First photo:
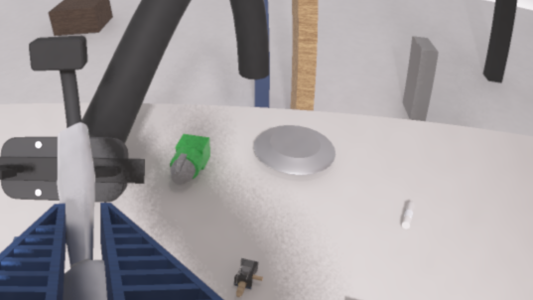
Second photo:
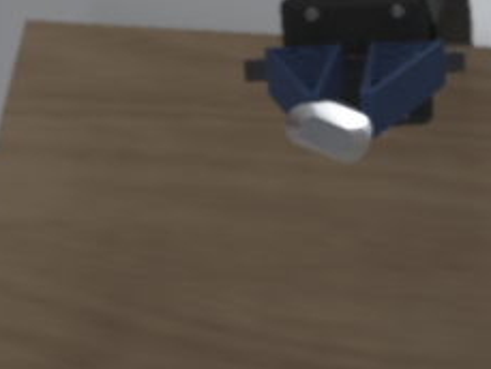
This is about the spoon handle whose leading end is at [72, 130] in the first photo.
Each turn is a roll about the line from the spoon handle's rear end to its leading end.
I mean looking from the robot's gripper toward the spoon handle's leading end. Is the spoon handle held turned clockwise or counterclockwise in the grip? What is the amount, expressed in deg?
Counterclockwise, 26°
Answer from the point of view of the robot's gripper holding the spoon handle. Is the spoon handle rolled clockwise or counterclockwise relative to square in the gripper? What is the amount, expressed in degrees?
Counterclockwise, 26°
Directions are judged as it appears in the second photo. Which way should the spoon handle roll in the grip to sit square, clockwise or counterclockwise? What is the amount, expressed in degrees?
Counterclockwise, 26°
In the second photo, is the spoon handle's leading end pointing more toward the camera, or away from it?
Toward
